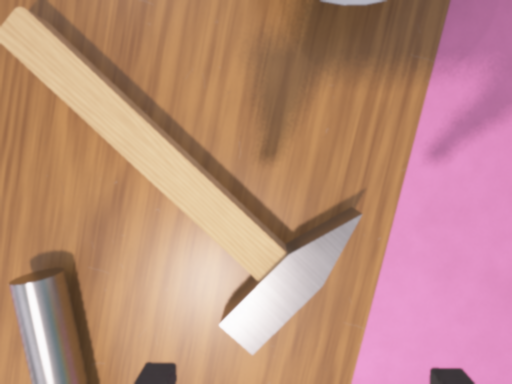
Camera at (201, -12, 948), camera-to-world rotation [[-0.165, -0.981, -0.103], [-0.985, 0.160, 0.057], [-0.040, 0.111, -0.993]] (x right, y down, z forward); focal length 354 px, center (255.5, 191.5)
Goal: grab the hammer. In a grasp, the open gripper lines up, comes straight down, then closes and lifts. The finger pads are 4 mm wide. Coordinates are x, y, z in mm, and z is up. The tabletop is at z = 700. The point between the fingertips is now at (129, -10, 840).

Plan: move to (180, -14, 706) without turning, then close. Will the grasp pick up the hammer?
No.

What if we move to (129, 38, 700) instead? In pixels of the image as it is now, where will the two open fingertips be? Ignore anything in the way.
(162, 262) and (274, 263)
